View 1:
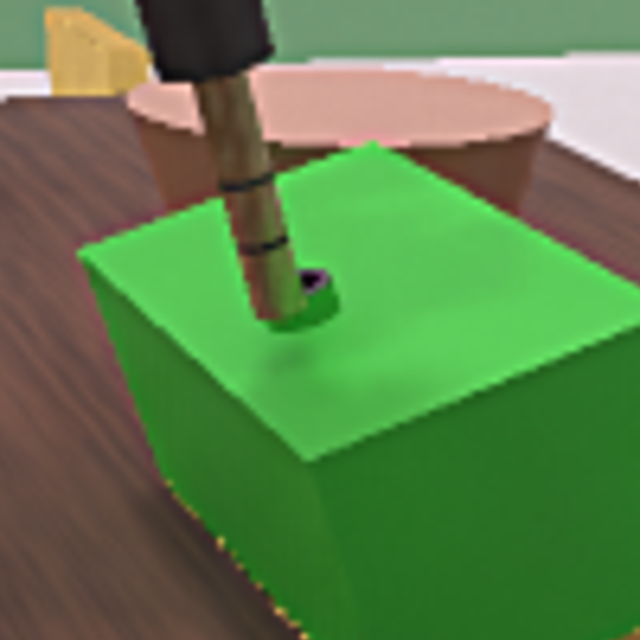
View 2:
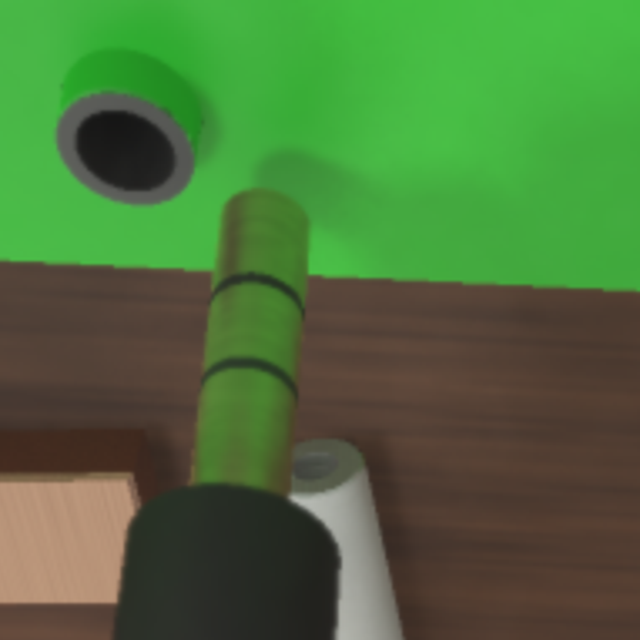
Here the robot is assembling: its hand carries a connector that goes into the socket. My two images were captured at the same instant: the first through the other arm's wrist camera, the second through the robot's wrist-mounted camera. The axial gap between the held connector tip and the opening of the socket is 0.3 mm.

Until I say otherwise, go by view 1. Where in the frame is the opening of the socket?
(294, 285)
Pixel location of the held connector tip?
(282, 316)
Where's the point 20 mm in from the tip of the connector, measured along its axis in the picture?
(238, 151)
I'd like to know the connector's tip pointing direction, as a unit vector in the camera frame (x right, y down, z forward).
[0.15, 0.82, 0.55]
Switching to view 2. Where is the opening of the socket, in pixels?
(125, 151)
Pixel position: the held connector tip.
(266, 216)
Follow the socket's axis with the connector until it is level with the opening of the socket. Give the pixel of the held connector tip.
(266, 213)
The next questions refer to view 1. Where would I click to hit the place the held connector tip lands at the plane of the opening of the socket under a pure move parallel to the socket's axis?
(282, 318)
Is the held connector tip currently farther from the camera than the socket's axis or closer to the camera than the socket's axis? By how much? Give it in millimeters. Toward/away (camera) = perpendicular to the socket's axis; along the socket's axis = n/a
9.9 mm closer
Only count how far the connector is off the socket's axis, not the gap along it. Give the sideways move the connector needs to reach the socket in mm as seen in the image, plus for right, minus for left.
+2.5 mm
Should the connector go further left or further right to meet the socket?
right
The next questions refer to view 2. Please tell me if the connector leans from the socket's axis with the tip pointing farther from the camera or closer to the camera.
Farther
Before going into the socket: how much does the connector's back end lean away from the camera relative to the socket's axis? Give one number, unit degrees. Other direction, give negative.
-3
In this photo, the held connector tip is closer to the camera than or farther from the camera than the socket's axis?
Farther
